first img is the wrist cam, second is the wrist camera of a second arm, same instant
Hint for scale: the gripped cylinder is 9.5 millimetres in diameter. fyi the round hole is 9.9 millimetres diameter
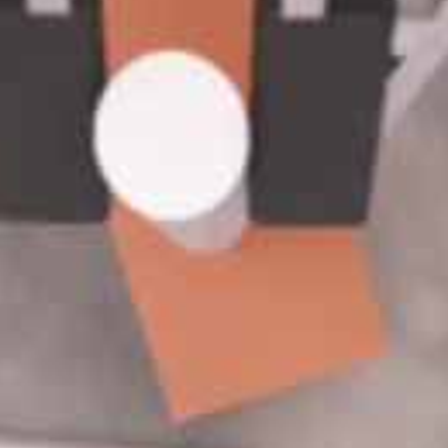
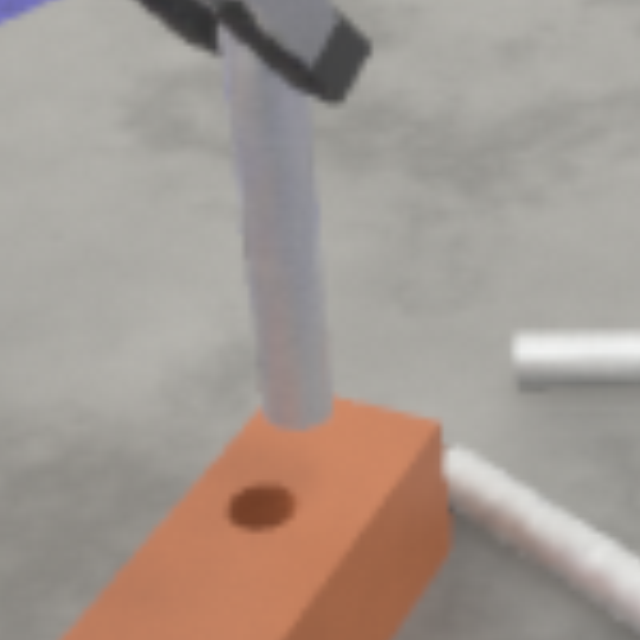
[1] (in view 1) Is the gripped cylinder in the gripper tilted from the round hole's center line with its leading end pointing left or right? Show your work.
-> Leading end at (204,205)
50 mm back along its center line: (180,156)
If it were straight, that would be at (207,122)
The difference has a component of 26.4 px left
At about 14.15 px/mm, that's 26.4 / 14.15 = 1.9 mm
Its top leans asin(1.9 / 50) = 2° that way, so its leading end points right
Answer: Right
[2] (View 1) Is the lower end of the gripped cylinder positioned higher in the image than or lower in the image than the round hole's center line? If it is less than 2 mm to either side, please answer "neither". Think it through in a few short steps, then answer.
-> Leading end at (204,205), round hole at (228,153)
Gap along the axis ≈ 14.4 mm
Pushed straight in, it lands at (203,219)
Its miss has a component of 66.4 px down in the image
Scale that way ≈ 9.48 px/mm
Offset = 66.4 / 9.48 = 7.0 mm
Answer: Lower
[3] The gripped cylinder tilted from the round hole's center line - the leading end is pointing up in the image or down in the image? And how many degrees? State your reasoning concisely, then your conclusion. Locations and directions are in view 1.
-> Leading end at (204,205)
50 mm back along its center line: (180,156)
If it were straight, that would be at (207,122)
The difference has a component of 34.1 px down in the image
At about 15.48 px/mm, that's 34.1 / 15.48 = 2.2 mm
Its top leans asin(2.2 / 50) = 3° that way, so its leading end points up in the image
Answer: Up, 3°
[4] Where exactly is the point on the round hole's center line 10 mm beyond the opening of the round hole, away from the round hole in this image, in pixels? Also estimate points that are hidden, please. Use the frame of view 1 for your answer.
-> (230,139)
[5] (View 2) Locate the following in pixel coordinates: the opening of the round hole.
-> (262,507)
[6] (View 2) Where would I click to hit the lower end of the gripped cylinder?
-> (298,408)
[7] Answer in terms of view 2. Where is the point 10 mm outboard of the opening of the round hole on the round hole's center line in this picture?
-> (250,451)
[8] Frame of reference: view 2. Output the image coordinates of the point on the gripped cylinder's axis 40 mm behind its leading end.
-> (271,132)
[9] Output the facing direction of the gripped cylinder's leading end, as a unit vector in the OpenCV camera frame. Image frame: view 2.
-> [-0.02, 0.69, 0.72]
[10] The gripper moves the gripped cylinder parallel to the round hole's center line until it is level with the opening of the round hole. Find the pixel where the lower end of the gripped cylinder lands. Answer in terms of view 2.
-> (312,490)
